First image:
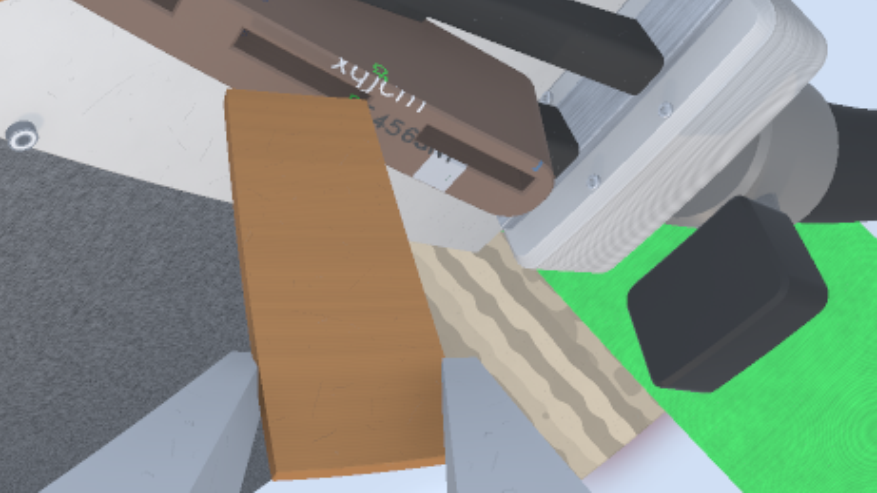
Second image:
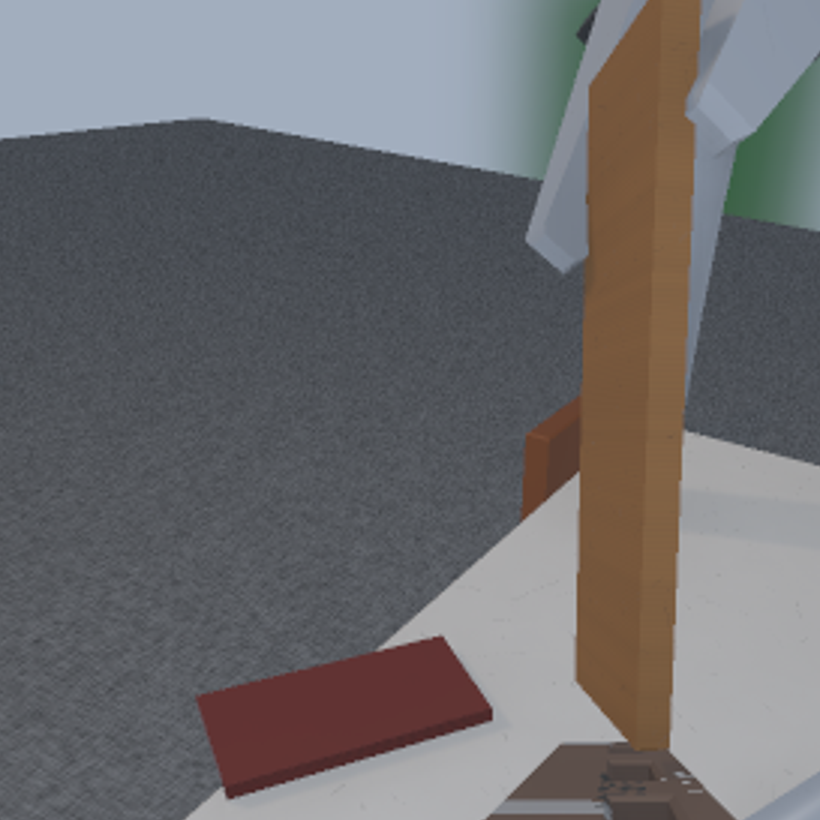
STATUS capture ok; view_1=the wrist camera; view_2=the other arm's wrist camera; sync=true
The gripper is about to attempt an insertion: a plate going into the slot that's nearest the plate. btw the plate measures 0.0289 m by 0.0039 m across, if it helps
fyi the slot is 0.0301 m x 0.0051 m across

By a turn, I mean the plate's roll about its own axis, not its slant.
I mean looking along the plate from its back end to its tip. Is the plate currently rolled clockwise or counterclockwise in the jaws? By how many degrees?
clockwise, 18 degrees
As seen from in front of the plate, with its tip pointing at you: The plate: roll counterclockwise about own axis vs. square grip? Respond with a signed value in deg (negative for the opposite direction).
18
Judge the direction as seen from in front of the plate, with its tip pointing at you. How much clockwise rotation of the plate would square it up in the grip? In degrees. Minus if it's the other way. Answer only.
18
